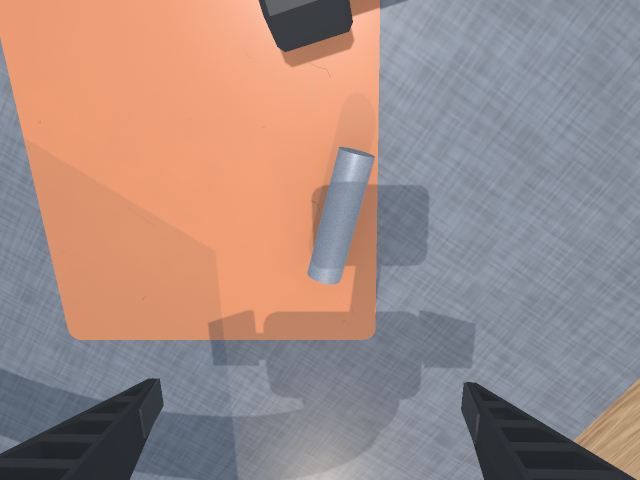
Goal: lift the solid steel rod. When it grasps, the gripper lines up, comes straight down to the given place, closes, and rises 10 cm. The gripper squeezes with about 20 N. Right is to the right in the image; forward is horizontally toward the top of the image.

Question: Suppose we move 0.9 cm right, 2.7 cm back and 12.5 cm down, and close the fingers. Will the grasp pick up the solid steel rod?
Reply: No.

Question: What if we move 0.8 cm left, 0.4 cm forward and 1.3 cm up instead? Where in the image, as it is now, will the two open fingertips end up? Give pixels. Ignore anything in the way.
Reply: (120, 406) and (448, 411)

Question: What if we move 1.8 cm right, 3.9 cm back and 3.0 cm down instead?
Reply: (240, 425) and (478, 429)

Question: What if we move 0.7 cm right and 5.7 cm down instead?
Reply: (224, 313) and (445, 314)
